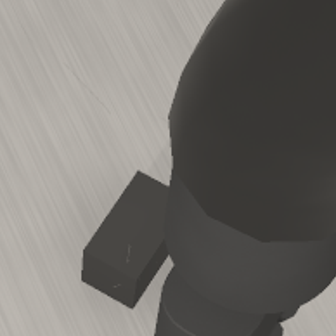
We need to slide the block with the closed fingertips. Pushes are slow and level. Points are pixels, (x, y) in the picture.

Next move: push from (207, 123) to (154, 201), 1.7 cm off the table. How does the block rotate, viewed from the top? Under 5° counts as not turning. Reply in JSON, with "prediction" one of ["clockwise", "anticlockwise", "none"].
{"prediction": "none"}
